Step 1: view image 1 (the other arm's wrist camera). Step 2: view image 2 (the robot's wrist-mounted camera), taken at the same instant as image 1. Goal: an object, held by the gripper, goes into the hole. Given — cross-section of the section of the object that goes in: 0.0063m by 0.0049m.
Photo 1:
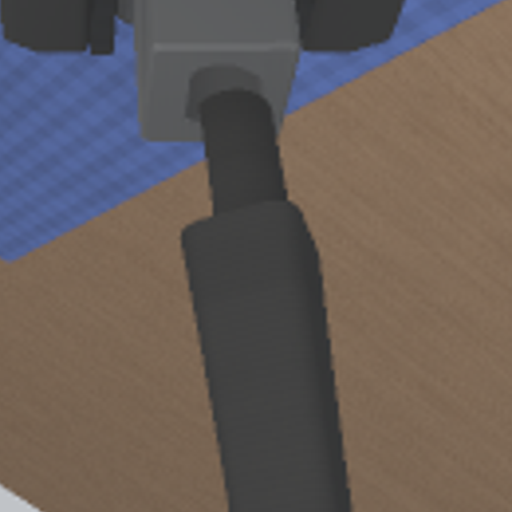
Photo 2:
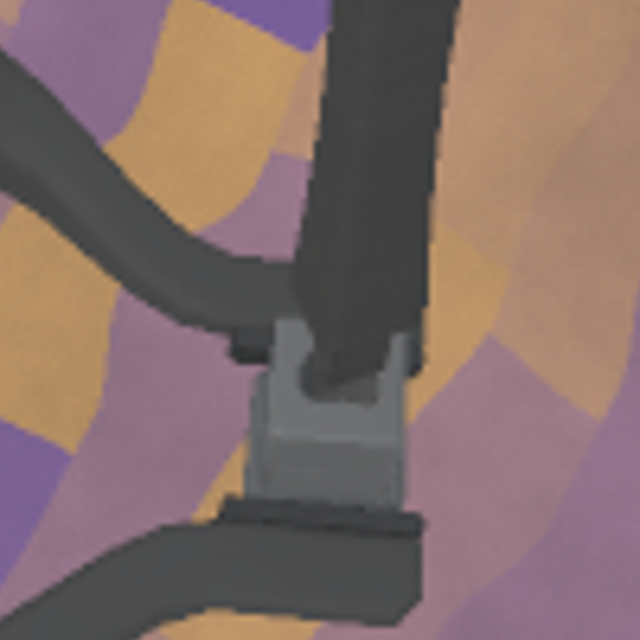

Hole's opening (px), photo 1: x=217, y=97
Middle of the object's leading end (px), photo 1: x=230, y=116
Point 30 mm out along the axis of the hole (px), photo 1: x=253, y=453
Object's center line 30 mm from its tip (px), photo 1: x=285, y=470
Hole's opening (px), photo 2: x=339, y=377
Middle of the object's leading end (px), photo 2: x=349, y=361
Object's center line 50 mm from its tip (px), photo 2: x=390, y=30
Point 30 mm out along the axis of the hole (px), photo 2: x=371, y=216
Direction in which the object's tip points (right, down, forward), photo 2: [0.07, 0.51, 0.86]
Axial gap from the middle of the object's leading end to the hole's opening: 1.2 mm
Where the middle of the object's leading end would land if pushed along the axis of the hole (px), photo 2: x=348, y=367
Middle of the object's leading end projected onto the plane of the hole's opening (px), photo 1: x=229, y=103

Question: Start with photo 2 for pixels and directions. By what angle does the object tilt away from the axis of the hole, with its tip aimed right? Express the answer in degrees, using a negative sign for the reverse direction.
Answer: 2

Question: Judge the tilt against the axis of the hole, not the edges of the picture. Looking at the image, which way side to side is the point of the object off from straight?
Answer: Right

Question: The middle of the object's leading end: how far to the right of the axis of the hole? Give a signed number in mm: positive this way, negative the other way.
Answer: 0.5

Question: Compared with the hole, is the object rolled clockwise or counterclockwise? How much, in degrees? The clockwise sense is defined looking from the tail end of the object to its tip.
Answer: Counterclockwise, 23 deg

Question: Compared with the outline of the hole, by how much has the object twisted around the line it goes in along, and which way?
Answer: Anticlockwise, 23°.

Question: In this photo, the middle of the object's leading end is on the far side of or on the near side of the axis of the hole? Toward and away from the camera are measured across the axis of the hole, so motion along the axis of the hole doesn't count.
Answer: Far side

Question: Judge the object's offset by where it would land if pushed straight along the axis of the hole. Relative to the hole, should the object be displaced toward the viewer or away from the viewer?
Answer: Toward the viewer

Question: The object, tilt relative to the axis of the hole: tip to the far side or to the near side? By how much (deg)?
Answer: Near side, 1 deg

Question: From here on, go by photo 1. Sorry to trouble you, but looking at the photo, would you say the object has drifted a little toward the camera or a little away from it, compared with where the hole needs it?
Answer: away

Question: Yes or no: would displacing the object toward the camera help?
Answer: Yes
